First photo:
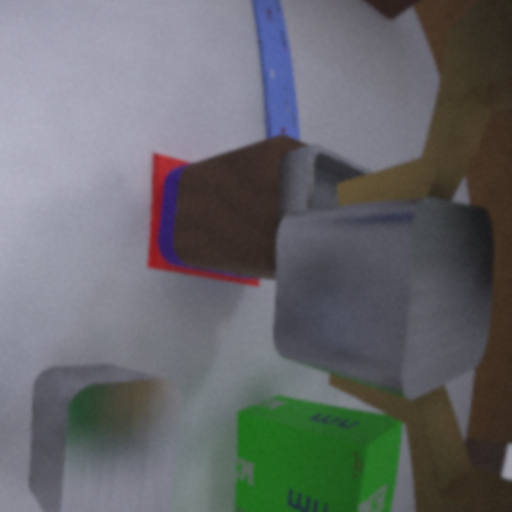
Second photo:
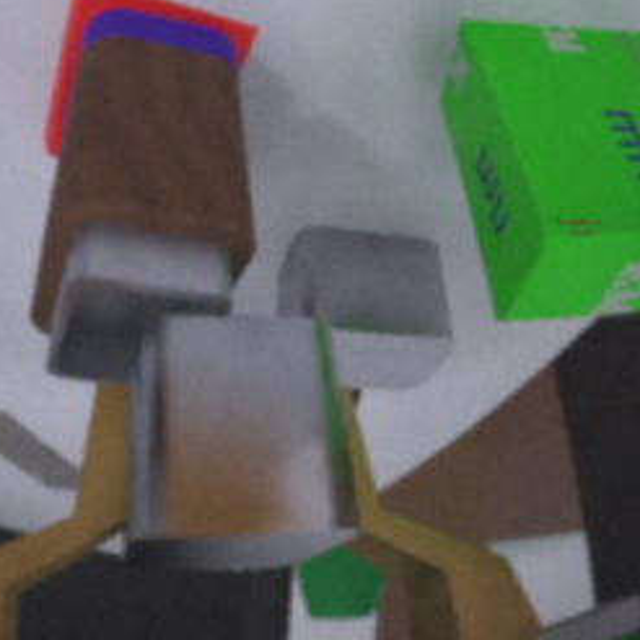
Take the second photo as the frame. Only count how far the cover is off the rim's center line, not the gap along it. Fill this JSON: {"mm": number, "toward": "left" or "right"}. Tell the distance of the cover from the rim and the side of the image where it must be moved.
{"mm": 13.9, "toward": "left"}
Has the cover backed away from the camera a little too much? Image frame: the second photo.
Yes
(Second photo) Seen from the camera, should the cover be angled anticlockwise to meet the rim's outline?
No
